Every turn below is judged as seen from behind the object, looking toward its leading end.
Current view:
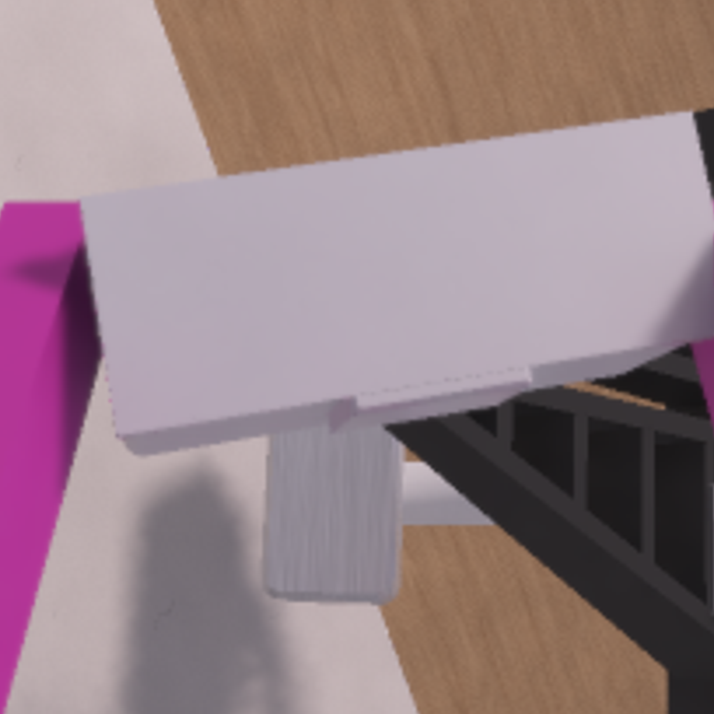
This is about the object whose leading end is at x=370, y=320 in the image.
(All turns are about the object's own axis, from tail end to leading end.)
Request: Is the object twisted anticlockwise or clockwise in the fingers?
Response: Anticlockwise

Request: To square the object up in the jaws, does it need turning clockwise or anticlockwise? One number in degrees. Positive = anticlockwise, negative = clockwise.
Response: -10.8
